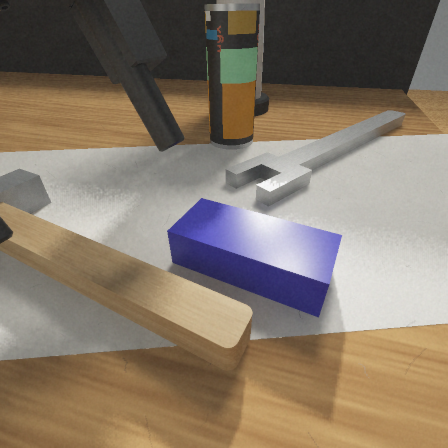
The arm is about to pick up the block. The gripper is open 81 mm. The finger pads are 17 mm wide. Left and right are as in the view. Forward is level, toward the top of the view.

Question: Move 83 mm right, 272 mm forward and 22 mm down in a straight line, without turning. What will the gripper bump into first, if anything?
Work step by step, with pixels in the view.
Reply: Path of the gripper's tip: (106, 183) to (250, 90)
Height above the table: 71 mm to 49 mm
After 146 mm, a finger hits the can at (217, 11).
Answer: The can
